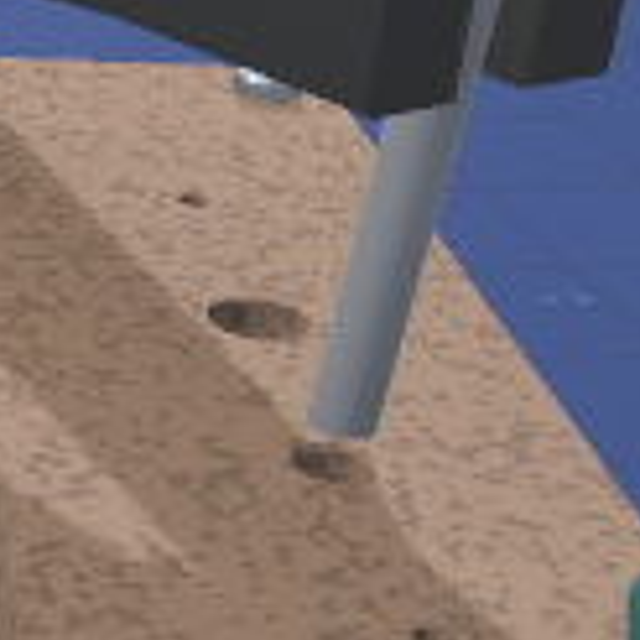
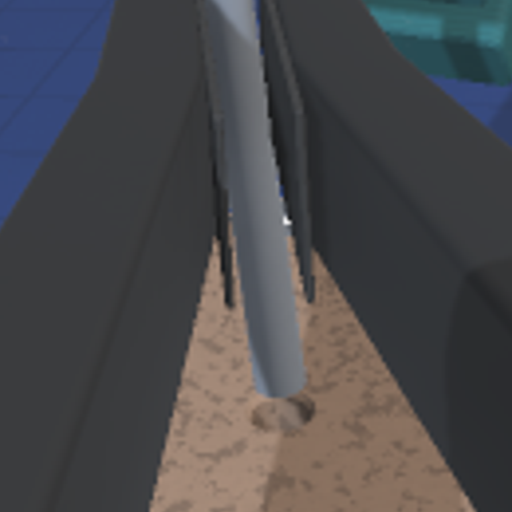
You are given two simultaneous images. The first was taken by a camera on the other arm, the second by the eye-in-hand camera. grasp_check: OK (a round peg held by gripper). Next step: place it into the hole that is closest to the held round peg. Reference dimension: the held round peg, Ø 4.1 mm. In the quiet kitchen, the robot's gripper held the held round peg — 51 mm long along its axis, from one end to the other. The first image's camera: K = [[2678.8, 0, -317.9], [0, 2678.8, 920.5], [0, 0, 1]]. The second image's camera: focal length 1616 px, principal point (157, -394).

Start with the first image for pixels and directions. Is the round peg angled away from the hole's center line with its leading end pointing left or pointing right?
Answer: left
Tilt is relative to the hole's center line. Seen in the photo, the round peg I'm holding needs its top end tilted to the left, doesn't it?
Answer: Yes
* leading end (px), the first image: (341, 424)
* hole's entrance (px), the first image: (337, 462)
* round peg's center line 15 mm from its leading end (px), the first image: (411, 169)
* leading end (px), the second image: (280, 383)
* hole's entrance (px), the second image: (280, 410)
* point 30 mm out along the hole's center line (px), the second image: (243, 40)
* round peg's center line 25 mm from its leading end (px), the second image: (236, 72)
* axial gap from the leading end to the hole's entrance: 2 mm
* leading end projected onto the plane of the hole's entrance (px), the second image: (283, 411)
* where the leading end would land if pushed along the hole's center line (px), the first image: (332, 461)
